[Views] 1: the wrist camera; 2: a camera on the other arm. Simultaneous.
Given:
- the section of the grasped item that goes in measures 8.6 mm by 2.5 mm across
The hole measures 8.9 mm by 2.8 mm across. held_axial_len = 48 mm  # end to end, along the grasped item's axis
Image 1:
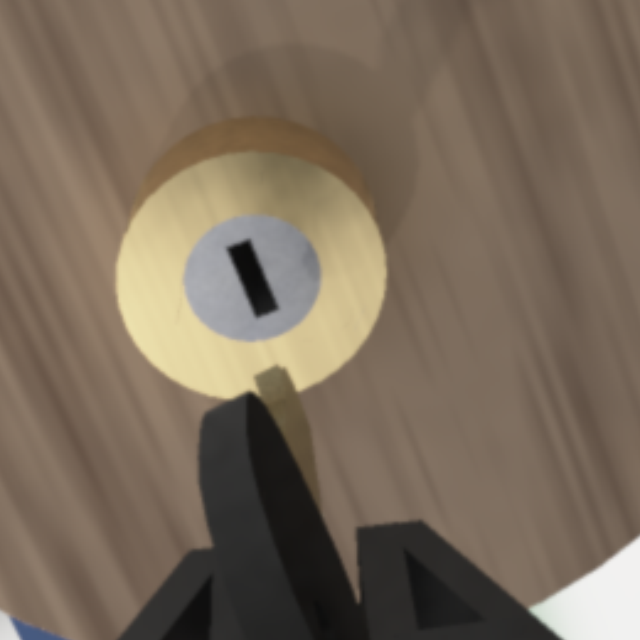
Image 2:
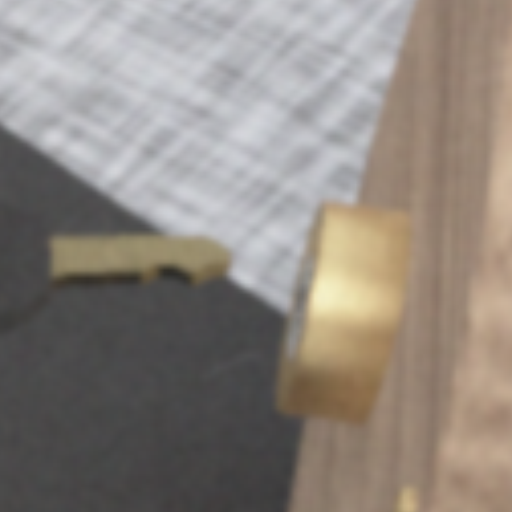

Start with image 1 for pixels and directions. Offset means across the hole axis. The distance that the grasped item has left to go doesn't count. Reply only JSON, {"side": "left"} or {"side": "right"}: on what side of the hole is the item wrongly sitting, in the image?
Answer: {"side": "right"}
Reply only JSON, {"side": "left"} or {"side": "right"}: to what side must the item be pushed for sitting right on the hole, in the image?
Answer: {"side": "left"}
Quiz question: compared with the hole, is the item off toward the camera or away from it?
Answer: Away from it
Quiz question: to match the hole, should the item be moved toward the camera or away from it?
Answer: Toward it
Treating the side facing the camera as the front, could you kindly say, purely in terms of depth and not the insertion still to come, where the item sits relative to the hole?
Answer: Behind it
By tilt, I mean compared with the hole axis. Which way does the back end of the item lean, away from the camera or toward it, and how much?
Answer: Toward the camera, 11 degrees.
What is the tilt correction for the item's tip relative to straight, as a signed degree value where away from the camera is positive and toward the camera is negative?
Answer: -11°
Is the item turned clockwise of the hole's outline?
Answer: No.
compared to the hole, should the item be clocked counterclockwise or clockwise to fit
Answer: clockwise
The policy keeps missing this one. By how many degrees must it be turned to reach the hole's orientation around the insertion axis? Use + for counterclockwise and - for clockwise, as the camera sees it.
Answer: -4°
